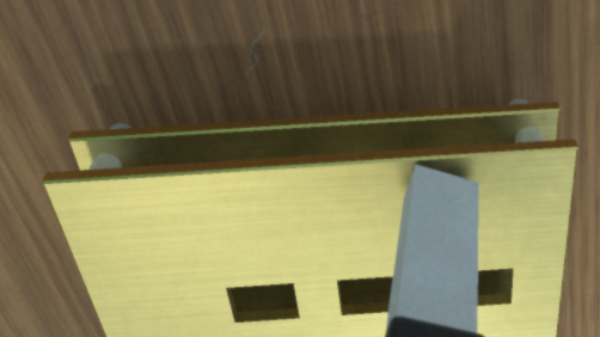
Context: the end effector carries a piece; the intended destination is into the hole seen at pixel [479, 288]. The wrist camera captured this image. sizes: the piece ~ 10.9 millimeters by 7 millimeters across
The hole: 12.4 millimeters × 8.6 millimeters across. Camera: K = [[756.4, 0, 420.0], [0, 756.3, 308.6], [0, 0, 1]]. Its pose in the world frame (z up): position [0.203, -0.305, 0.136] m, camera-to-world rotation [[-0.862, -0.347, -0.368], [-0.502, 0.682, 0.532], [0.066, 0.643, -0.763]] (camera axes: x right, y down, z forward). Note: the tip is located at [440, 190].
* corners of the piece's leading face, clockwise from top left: [415, 164], [478, 182], [464, 215], [403, 198]
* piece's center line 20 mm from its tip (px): [435, 268]
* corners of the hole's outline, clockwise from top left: [446, 272], [513, 268], [511, 303], [447, 308]
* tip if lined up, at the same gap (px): [481, 294]
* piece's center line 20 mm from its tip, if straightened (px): [452, 262]
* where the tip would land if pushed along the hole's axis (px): [439, 184]

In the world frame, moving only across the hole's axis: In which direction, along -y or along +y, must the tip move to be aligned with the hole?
+y

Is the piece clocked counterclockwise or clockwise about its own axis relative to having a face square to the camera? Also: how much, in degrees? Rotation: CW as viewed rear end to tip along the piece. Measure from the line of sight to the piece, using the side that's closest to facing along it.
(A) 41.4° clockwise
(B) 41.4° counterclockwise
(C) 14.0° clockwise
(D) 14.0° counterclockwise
C

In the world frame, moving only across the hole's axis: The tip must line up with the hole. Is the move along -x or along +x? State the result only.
-x

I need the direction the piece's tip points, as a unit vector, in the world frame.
[-0.08, -0.11, -0.99]

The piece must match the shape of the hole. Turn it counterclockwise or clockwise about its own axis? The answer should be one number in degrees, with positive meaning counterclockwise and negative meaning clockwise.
18.5

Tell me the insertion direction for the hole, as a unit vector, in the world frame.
[0.00, 0.00, -1.00]

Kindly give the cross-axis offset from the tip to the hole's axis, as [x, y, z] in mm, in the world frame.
[-18.3, 15.7, 0.0]

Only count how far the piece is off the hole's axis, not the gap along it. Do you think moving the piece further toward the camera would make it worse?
Yes

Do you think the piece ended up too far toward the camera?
Yes

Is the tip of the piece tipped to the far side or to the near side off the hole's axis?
near side

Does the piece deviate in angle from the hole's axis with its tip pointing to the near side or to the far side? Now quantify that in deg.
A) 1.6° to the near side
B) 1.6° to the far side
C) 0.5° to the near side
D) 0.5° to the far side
A
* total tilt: 7.9°
